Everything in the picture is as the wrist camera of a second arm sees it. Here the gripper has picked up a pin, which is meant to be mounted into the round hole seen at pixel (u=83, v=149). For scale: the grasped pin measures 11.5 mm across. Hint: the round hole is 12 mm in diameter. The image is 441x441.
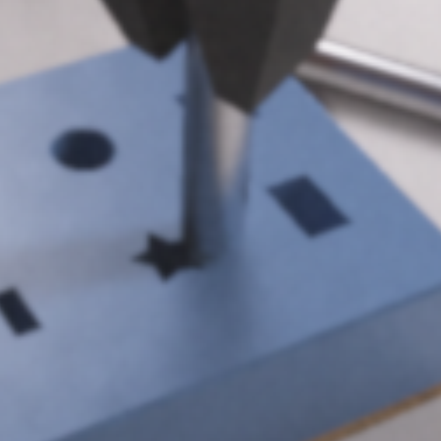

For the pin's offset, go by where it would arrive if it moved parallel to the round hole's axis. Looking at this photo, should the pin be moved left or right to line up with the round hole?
It should be moved left.

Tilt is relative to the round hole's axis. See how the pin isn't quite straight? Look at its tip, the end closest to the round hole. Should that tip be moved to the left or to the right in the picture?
Left

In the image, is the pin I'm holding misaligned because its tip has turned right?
Yes

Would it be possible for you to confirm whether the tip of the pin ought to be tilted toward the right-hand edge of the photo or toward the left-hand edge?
It ought to be tilted toward the left-hand edge.

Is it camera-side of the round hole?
Yes.

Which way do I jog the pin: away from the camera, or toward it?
away
